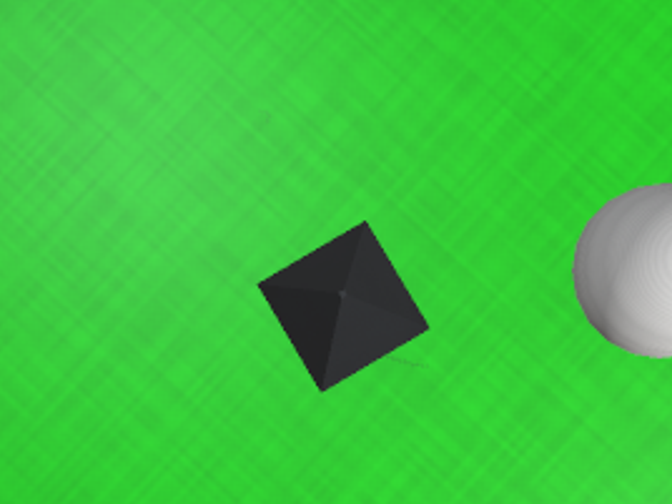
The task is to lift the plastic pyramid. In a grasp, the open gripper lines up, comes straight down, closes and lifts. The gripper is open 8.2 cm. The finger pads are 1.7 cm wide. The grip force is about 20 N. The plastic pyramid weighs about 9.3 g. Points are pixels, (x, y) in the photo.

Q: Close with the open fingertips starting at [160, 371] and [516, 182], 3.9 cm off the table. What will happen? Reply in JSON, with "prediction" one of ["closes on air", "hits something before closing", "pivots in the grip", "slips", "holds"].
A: {"prediction": "closes on air"}
